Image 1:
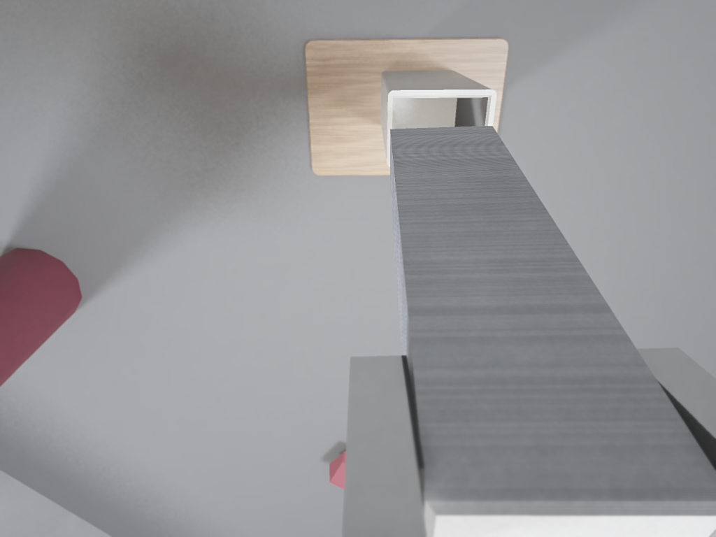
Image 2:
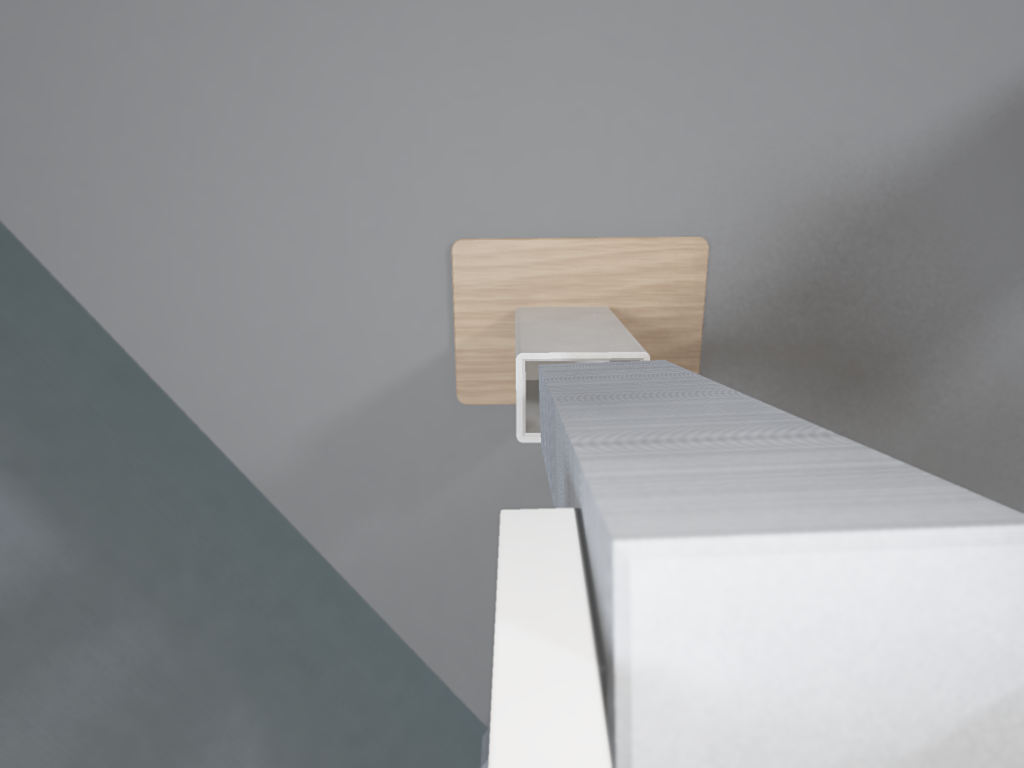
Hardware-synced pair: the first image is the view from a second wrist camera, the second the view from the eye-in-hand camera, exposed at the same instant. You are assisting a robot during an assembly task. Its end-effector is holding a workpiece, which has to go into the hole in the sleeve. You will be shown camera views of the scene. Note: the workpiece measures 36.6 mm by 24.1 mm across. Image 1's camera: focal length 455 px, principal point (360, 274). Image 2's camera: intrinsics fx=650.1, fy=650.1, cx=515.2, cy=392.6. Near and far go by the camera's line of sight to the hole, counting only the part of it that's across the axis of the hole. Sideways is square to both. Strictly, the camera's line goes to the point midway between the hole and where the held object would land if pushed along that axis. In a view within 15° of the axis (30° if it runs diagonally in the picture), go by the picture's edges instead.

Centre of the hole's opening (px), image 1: (439, 130)
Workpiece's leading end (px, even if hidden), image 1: (438, 158)
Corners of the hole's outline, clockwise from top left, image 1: (395, 98), (488, 97), (481, 159), (393, 160)
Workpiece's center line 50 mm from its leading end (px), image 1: (459, 224)
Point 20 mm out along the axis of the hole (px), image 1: (447, 140)
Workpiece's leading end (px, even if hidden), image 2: (601, 402)
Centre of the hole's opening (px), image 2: (582, 398)
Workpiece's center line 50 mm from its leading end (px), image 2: (634, 440)
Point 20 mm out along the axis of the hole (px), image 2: (588, 417)
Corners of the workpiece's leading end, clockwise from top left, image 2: (542, 368), (659, 363), (659, 436), (544, 440)
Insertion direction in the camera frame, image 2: [0.00, -0.29, 0.96]
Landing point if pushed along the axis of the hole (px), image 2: (592, 381)
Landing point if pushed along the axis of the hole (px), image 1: (430, 144)

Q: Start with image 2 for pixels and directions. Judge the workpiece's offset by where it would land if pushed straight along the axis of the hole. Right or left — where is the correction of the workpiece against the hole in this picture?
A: Left

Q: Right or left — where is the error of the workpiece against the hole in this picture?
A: Right

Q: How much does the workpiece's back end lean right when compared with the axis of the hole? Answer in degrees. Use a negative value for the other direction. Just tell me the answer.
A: 3

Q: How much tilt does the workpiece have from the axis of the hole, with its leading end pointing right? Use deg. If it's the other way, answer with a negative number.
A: -3

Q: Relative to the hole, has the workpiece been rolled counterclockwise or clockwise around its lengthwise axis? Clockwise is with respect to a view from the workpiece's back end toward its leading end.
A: Counterclockwise

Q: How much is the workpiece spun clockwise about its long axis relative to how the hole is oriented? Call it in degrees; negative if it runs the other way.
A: -2

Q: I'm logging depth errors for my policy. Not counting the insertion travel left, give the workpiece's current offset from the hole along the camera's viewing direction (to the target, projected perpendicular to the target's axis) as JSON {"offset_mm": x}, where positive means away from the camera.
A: {"offset_mm": -4}

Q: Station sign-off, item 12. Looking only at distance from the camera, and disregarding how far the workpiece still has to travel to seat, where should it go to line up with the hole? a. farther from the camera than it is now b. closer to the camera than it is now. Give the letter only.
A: a

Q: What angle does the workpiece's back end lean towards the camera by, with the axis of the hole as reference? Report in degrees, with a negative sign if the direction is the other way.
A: 7

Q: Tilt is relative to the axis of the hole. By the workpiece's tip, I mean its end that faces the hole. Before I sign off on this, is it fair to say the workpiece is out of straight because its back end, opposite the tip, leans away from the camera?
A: No

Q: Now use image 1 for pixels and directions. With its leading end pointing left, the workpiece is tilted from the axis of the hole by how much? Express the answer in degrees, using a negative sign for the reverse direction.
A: -1

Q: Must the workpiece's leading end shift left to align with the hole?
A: No

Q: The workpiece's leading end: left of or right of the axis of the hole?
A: Left
